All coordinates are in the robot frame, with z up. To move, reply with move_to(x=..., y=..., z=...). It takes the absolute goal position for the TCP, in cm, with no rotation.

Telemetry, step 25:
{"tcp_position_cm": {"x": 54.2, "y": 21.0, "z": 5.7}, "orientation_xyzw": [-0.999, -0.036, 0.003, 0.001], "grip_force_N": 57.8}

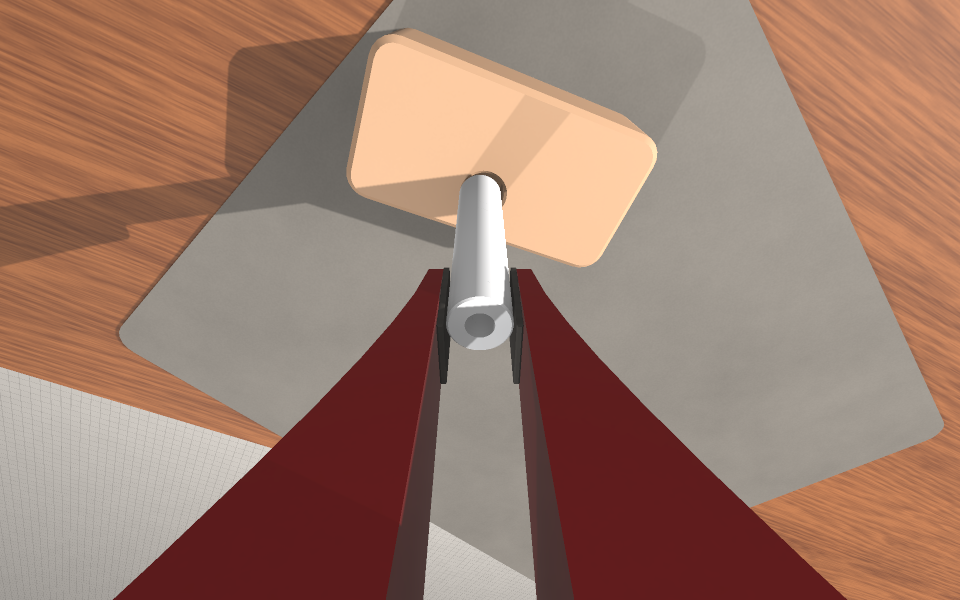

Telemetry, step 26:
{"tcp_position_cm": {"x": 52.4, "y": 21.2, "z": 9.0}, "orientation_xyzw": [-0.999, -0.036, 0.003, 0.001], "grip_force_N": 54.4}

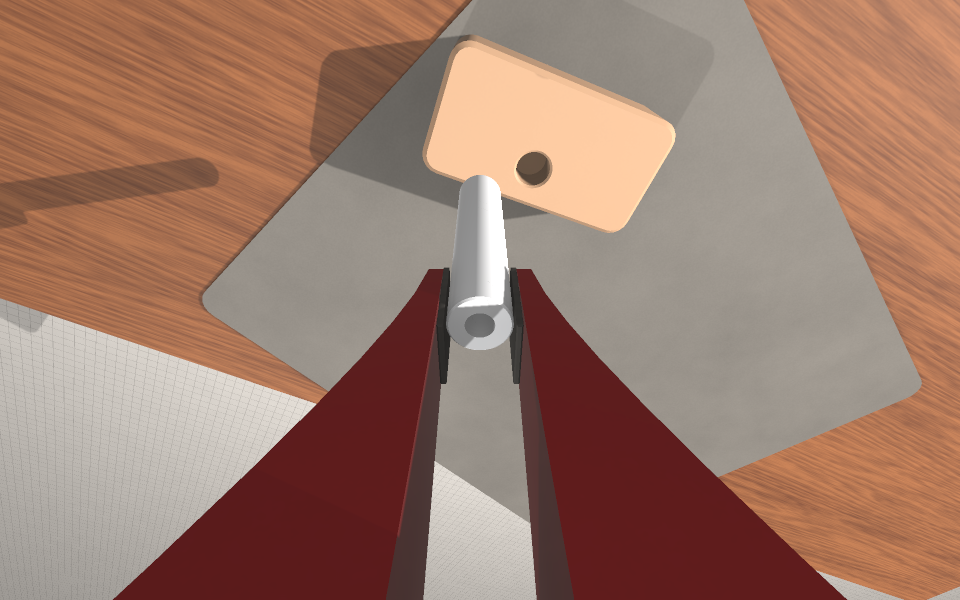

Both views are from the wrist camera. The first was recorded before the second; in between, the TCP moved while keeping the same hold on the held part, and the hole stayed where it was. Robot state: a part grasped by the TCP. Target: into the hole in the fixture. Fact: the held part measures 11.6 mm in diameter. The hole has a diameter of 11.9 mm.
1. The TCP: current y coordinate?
21.2 cm
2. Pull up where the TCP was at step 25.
{"x": 54.2, "y": 21.0, "z": 5.7}
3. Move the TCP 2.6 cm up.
move_to(x=52.4, y=21.2, z=11.6)
